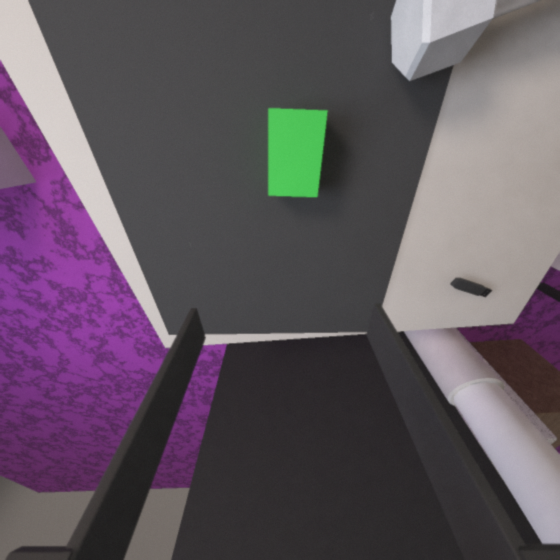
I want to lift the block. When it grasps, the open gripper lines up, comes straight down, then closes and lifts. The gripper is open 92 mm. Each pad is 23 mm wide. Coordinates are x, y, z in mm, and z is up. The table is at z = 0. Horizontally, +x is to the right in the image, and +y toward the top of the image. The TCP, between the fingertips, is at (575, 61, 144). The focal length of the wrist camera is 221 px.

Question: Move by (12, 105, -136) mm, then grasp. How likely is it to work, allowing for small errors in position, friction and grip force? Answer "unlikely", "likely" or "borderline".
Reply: likely

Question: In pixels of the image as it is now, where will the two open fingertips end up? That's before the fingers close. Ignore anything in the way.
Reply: (241, 109) and (355, 104)
